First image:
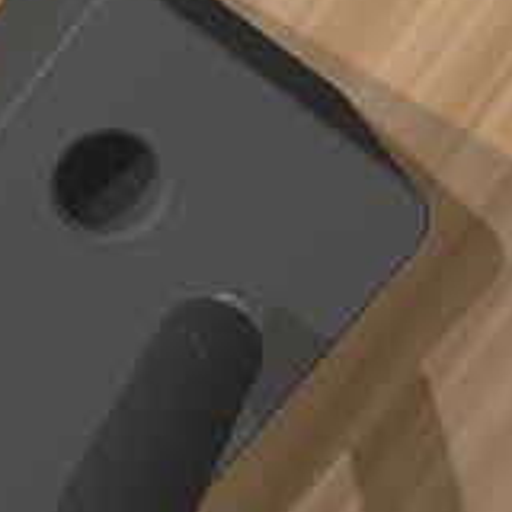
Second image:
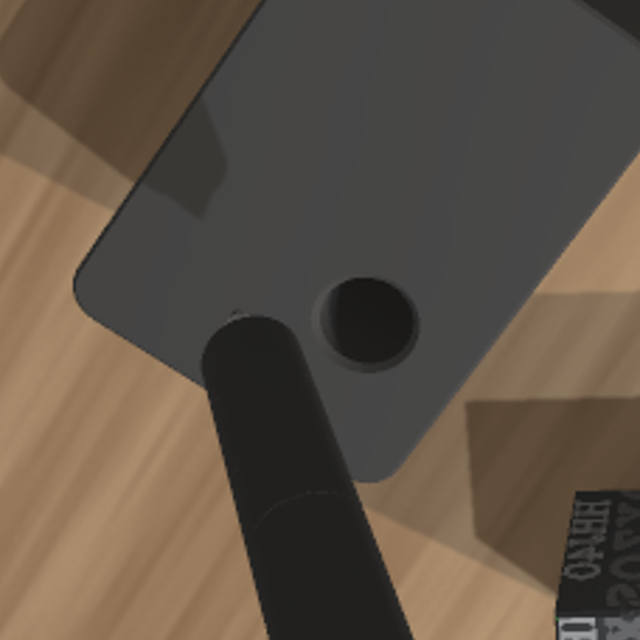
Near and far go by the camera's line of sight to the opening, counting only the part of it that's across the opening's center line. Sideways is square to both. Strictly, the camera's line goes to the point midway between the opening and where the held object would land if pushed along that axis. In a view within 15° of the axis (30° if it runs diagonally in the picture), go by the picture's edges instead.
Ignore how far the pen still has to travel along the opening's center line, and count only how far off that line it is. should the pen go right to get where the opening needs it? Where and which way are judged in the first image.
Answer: no
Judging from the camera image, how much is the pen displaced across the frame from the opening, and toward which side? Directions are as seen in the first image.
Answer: 7.7 mm toward the right
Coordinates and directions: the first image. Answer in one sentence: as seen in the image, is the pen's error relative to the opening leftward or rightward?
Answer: Its error is rightward.
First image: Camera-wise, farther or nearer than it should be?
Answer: Farther
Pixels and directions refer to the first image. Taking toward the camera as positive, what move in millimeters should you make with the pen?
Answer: 10.6 mm
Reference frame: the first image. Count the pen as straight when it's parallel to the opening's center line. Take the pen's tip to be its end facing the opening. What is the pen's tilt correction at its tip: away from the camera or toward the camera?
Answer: The tip needs 8.6° toward the camera.
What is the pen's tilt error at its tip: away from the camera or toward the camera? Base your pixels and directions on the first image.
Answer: The tip is off by 8.6° away from the camera.
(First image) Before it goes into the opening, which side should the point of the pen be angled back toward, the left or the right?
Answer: It should be angled back toward the left.
